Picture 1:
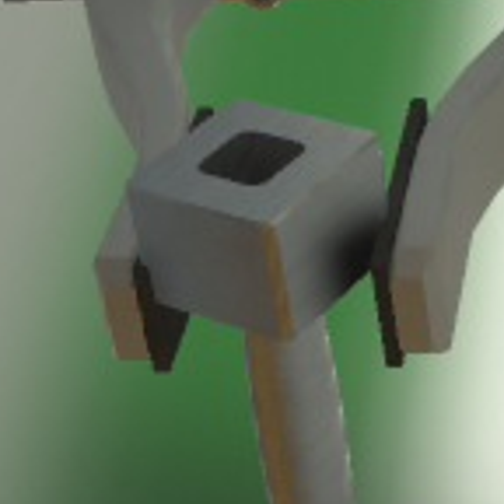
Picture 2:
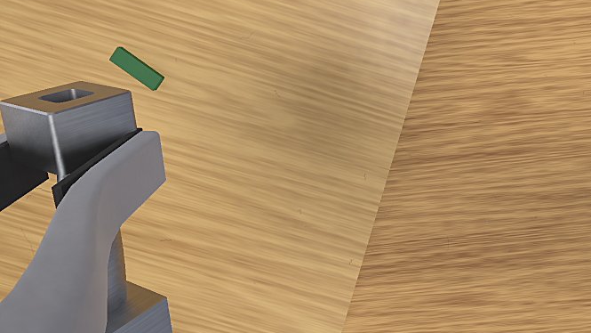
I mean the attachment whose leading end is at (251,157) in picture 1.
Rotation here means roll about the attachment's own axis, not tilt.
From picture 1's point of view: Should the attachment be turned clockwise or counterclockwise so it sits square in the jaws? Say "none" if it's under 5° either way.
counterclockwise
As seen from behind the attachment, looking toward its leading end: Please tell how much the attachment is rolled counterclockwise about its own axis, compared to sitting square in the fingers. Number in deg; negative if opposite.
27
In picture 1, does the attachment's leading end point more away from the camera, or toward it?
toward
